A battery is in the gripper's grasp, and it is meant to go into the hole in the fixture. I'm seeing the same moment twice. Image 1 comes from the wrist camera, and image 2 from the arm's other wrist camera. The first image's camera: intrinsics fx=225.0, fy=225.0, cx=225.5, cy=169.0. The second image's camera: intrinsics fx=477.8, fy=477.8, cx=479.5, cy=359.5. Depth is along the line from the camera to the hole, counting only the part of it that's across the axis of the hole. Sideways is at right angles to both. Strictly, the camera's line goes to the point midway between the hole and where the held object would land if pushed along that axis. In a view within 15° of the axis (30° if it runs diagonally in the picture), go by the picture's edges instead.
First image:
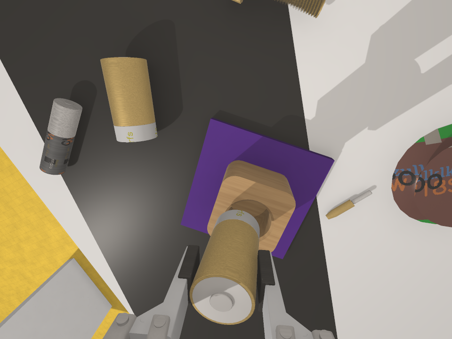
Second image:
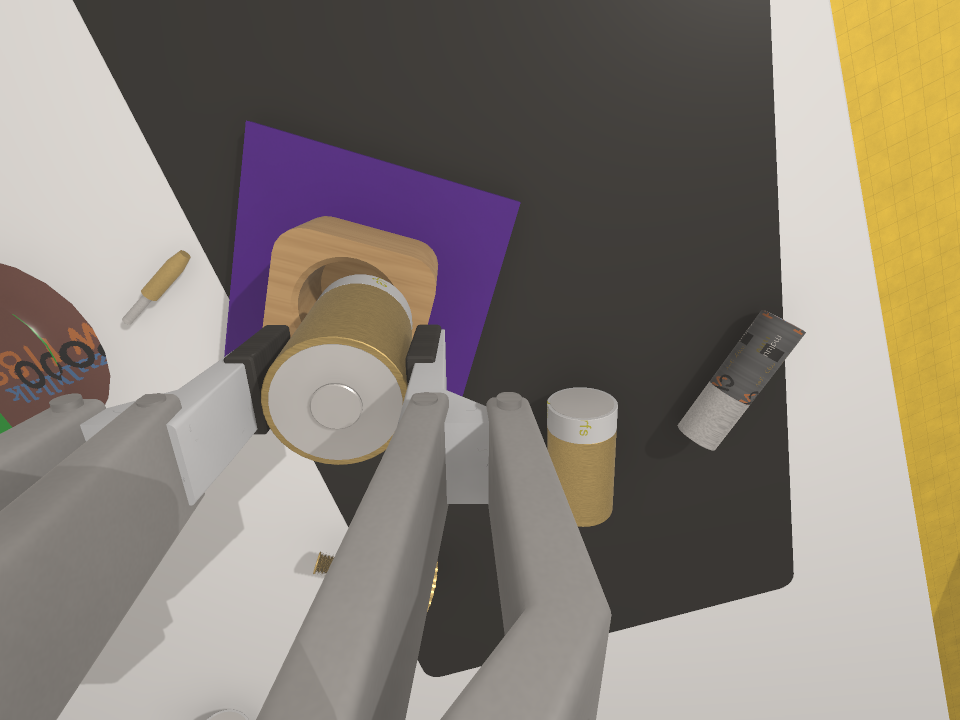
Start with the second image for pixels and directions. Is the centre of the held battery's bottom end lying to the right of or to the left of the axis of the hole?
Right
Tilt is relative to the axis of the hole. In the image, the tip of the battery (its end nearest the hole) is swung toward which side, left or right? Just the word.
left
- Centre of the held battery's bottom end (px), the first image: [237, 229]
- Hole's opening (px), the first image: [248, 222]
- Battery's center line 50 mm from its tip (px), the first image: [225, 283]
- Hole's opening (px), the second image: [347, 312]
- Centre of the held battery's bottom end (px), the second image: [364, 321]
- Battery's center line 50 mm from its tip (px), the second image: [343, 384]
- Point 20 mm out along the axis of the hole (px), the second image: [335, 329]
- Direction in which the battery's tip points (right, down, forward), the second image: [-0.12, -0.39, 0.91]
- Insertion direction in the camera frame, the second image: [-0.06, -0.38, 0.92]
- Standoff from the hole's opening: 11 mm
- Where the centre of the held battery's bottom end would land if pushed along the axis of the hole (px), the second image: [368, 312]
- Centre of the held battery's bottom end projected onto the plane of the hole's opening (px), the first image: [238, 221]
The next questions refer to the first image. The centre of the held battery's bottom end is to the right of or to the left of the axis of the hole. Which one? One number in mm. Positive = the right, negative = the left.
-8
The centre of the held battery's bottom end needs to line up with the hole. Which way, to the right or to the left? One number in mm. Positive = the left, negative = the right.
-8
